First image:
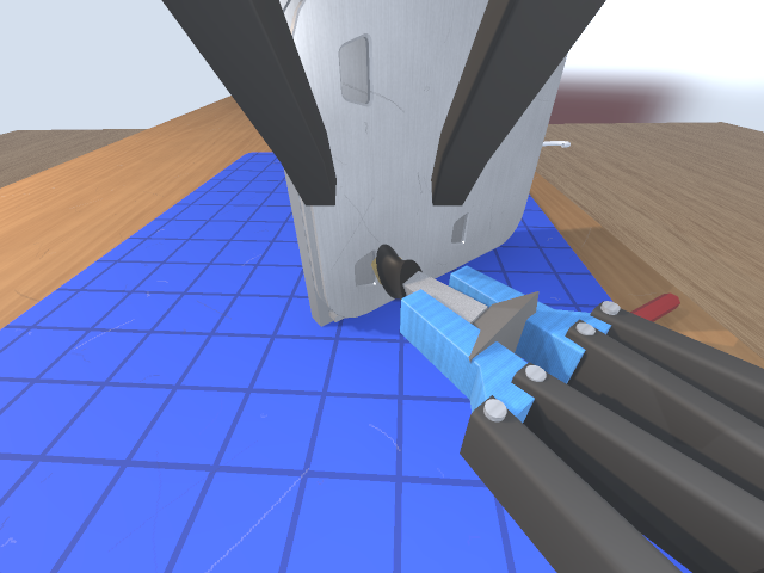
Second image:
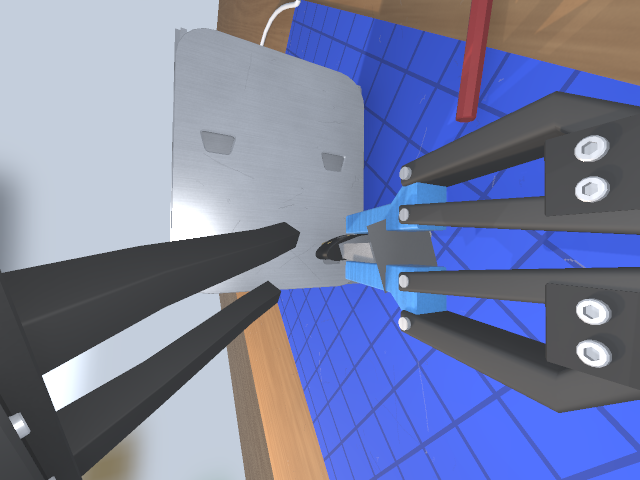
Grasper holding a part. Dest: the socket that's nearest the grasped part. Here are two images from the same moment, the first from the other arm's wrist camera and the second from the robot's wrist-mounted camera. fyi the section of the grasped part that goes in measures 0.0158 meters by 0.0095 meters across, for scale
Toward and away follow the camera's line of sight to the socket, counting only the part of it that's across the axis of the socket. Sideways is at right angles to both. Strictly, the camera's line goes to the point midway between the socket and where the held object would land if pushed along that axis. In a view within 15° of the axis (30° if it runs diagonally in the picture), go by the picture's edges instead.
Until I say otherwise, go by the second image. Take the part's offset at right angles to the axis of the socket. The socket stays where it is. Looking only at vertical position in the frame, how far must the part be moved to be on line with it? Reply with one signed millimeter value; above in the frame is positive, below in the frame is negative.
-5 mm

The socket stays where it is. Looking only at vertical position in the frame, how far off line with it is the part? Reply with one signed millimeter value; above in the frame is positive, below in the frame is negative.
+5 mm

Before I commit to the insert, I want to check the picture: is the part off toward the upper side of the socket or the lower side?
It's off toward the upper side in the picture.

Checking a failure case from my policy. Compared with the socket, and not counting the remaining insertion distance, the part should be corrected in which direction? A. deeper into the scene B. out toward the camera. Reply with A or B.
A

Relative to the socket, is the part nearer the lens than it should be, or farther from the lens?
Nearer

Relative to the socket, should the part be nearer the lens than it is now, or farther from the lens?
Farther

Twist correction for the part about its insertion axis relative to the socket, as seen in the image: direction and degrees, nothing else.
clockwise 19°

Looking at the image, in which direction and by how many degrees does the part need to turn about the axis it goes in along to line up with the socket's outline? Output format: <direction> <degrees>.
clockwise 19
